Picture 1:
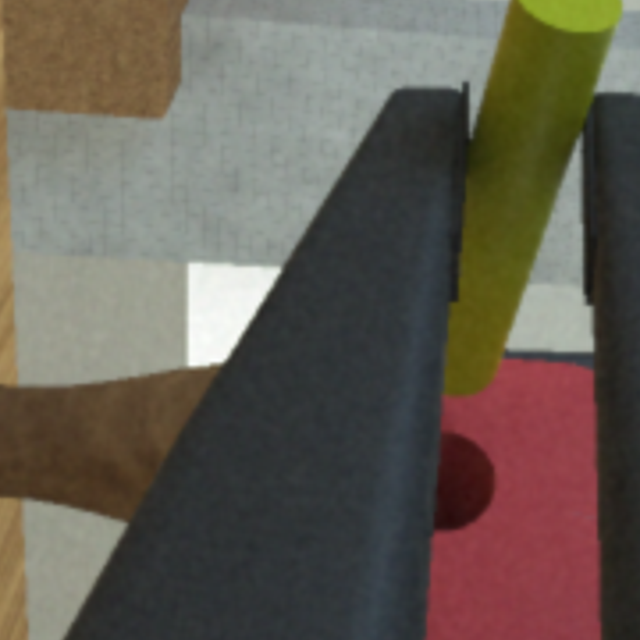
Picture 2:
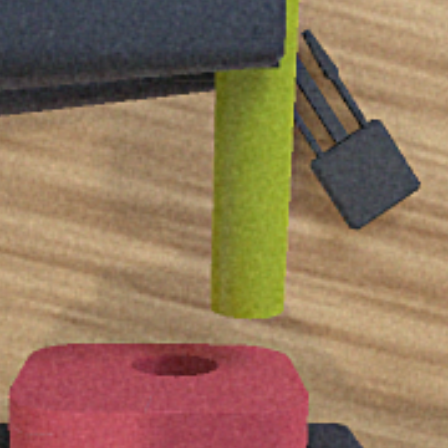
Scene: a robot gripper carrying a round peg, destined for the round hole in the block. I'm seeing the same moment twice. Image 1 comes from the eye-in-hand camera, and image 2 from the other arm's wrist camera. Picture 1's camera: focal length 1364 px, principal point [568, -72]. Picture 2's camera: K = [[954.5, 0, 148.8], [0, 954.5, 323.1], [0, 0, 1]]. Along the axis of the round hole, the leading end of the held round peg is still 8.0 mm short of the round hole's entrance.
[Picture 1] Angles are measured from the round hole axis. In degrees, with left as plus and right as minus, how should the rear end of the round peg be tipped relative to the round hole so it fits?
+7°

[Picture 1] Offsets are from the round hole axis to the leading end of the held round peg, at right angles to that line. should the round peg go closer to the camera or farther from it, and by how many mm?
closer to the camera, 9.4 mm

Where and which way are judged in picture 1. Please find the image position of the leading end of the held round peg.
[454, 358]

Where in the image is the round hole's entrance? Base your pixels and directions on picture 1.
[440, 480]

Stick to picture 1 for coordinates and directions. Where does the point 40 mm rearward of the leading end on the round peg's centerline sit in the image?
[539, 87]

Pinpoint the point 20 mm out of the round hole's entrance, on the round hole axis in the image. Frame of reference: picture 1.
[455, 359]

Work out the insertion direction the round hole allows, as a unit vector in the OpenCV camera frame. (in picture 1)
[-0.13, 0.81, 0.57]

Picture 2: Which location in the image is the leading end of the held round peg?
[246, 307]

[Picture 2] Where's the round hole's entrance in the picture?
[174, 364]

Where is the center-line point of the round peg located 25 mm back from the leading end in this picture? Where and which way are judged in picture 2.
[253, 115]

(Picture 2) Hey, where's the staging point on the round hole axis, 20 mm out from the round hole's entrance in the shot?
[176, 216]

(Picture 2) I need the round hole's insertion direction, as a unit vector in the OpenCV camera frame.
[-0.01, 0.98, 0.21]

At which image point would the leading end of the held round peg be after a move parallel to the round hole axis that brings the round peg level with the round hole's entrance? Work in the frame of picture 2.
[245, 366]

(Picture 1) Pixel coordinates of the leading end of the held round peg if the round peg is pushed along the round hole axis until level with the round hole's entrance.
[448, 403]

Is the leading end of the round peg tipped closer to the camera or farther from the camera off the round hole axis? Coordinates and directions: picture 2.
Farther

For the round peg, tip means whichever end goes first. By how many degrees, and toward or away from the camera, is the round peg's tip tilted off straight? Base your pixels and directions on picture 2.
7 degrees, away from the camera.
